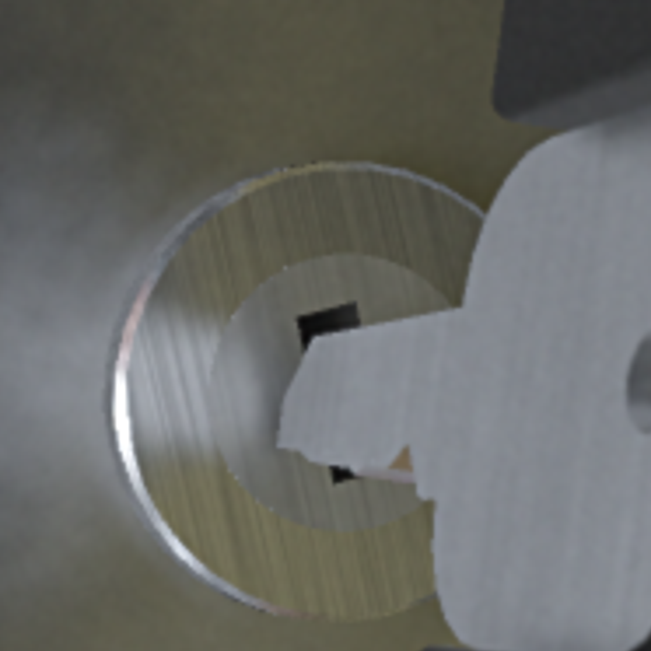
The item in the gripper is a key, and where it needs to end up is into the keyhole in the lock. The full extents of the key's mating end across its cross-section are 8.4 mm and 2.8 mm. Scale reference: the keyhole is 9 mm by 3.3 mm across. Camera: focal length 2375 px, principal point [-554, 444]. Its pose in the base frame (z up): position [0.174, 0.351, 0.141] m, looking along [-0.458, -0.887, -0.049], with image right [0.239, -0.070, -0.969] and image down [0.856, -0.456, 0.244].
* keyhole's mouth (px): [344, 392]
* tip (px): [306, 426]
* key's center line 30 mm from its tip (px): [601, 397]
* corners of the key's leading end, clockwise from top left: [283, 398], [336, 406], [330, 455], [276, 447]
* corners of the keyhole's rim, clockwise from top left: [295, 316], [355, 301], [393, 468], [332, 484]
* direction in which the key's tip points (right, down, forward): [-0.02, 0.03, 1.00]
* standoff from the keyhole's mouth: 1 mm
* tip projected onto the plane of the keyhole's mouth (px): [294, 425]

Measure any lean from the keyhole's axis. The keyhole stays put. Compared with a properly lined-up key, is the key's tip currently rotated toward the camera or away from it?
The tip is rotated 3° away from the camera.

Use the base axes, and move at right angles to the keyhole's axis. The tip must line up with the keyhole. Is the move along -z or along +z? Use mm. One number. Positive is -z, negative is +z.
3

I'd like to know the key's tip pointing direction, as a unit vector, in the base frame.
[-0.44, -0.90, -0.03]

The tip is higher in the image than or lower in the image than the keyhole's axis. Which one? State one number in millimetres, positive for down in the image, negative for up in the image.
2

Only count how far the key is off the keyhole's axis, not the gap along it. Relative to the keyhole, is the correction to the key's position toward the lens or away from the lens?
Away from the lens

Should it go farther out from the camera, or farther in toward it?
Farther out from the camera, 2 mm.

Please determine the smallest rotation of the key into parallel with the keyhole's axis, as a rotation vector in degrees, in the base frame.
[-1, 1, -5]

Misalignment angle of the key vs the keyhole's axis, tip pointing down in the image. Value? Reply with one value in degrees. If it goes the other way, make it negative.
4

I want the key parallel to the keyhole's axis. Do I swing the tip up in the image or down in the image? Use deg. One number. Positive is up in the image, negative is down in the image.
4

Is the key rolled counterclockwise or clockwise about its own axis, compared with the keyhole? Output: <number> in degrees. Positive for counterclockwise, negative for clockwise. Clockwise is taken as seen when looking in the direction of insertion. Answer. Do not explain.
-23
